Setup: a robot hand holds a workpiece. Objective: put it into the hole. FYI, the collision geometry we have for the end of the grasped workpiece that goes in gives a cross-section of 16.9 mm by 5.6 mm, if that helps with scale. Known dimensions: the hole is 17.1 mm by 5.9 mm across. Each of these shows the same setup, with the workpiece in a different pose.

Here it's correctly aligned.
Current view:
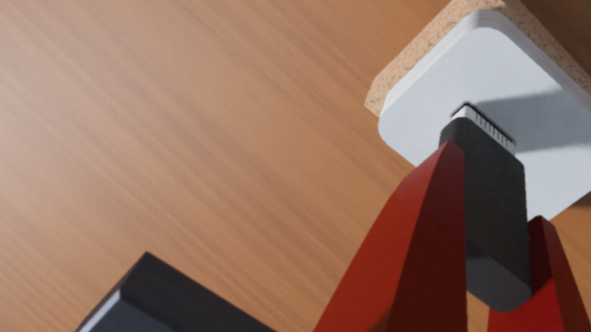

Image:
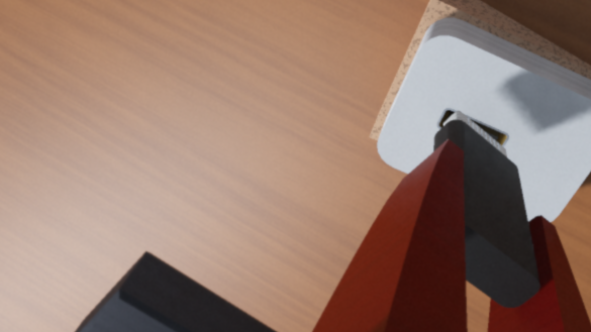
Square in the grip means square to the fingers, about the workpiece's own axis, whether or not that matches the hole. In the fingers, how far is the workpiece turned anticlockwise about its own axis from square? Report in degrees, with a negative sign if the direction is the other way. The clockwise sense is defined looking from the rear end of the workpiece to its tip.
0

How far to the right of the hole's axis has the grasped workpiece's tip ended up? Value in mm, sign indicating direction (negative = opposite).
+0.8

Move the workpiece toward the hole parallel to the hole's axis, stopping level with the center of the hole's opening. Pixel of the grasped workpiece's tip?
(476, 126)

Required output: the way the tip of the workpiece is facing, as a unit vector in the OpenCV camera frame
[0.01, -0.47, 0.88]

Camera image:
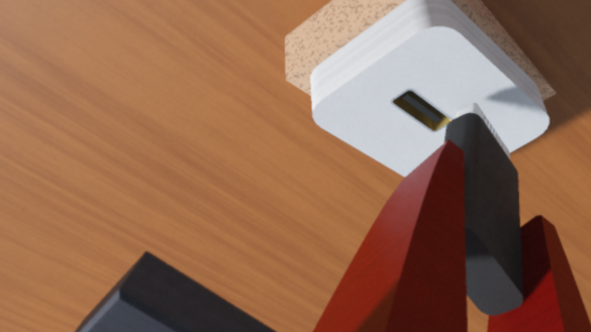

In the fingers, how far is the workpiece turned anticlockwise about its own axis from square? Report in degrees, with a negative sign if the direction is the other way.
-15

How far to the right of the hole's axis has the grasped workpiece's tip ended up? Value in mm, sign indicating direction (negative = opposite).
+13.3

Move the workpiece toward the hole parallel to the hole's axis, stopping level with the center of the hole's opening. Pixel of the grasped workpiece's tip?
(478, 113)

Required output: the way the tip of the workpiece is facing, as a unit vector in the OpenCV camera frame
[0.08, -0.52, 0.85]

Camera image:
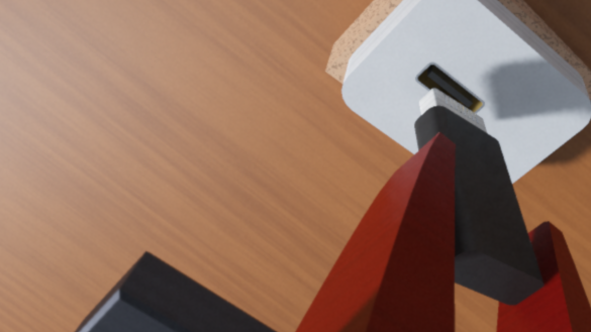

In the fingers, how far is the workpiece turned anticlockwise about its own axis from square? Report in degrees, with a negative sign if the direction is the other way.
0

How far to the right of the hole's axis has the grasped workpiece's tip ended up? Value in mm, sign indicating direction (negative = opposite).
+0.2

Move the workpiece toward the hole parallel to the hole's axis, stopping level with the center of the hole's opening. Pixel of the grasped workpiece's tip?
(451, 100)

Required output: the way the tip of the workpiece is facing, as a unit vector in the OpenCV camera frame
[-0.15, -0.66, 0.74]

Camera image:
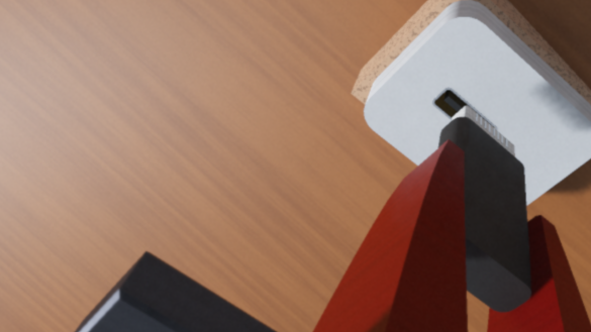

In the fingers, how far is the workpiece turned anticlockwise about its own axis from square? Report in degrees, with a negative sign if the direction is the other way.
0

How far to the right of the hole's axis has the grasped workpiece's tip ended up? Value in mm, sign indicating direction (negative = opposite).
+4.9

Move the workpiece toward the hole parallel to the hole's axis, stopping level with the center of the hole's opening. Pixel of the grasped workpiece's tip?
(484, 115)

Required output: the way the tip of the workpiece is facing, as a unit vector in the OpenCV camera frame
[0.08, -0.52, 0.85]

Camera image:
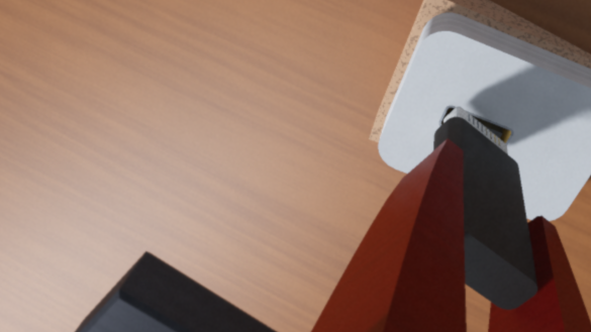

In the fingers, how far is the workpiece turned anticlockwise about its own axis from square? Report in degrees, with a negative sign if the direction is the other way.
0

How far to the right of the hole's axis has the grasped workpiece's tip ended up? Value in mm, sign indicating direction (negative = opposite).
0.0

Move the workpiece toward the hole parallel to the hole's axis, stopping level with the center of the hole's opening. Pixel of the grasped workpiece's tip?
(476, 128)

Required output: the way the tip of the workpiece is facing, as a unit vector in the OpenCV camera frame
[0.02, -0.51, 0.86]

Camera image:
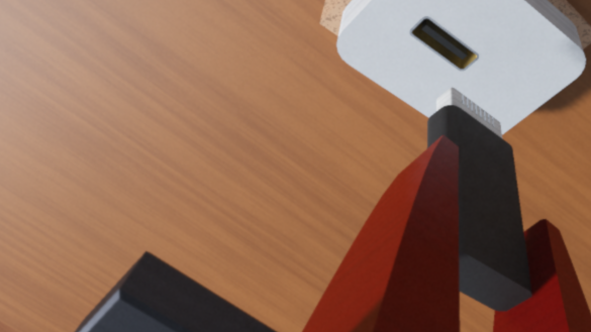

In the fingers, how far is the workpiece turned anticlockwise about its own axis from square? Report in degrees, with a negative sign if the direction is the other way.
-2

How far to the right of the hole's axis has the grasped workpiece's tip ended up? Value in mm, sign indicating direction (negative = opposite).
+5.2

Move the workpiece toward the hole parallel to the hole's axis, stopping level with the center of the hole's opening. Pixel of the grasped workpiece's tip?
(467, 78)

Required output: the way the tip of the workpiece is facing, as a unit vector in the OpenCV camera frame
[-0.01, -0.67, 0.74]

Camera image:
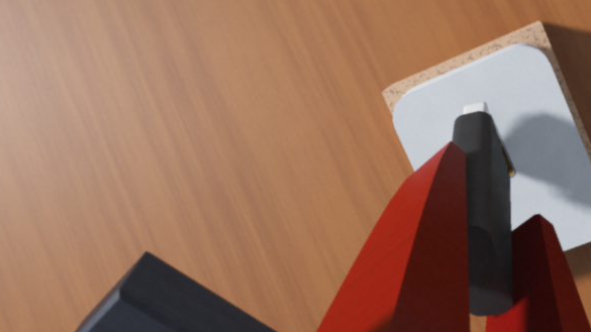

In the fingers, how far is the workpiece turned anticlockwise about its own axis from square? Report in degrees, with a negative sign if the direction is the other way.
-31

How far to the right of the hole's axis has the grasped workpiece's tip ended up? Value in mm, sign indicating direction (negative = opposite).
-1.8

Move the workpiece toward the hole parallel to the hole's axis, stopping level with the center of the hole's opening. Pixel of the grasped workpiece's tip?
(484, 129)

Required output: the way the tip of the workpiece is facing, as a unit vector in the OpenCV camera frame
[0.08, -0.52, 0.85]
